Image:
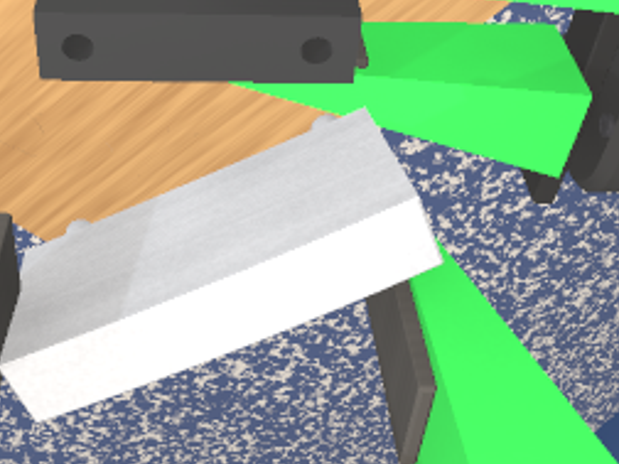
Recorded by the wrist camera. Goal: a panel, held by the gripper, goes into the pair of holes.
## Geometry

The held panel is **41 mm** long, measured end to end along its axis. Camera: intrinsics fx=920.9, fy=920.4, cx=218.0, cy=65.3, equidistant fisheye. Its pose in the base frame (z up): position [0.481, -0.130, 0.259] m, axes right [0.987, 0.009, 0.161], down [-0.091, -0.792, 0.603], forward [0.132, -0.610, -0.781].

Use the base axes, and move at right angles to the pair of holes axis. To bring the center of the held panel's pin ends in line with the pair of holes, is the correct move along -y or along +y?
+y
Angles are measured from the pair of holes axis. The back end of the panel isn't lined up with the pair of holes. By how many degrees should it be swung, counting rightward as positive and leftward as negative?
-3°
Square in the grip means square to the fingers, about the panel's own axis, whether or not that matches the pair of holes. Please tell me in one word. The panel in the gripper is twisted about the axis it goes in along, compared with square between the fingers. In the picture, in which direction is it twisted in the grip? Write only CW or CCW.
CCW
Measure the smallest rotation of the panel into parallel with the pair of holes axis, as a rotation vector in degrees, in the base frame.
[20, -3, 3]
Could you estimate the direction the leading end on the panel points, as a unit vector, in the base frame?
[0.09, -0.34, -0.94]
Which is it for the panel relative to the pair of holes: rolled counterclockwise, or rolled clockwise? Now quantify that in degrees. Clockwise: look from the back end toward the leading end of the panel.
24° counterclockwise
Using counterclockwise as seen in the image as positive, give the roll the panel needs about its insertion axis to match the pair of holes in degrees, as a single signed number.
-24
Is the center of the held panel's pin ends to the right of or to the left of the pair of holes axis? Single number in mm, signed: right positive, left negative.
1
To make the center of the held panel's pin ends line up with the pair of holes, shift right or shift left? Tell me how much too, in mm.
1 mm left
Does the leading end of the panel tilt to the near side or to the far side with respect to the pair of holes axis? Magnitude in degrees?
20° to the far side
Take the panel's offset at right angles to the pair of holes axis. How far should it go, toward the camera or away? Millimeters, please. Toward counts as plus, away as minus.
+6 mm
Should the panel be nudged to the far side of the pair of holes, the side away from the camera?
No
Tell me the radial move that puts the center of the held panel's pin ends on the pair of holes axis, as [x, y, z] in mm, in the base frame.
[-0.8, 5.8, -0.1]
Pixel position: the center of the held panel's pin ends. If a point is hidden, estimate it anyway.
(201,181)
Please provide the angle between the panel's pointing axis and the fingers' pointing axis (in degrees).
11
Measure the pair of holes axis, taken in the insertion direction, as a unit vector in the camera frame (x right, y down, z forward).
[-0.01, -0.61, 0.79]
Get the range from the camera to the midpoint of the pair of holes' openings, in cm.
16.8 cm
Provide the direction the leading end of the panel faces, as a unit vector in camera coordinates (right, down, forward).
[-0.06, -0.31, 0.95]
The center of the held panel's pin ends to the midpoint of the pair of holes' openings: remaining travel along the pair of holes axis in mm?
28 mm
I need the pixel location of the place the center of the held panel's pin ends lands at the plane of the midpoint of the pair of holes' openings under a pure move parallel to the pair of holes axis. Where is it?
(201,73)
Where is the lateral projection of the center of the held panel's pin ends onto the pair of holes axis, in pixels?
(196,155)
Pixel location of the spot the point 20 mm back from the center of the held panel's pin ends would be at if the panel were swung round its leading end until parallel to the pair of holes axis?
(201,276)
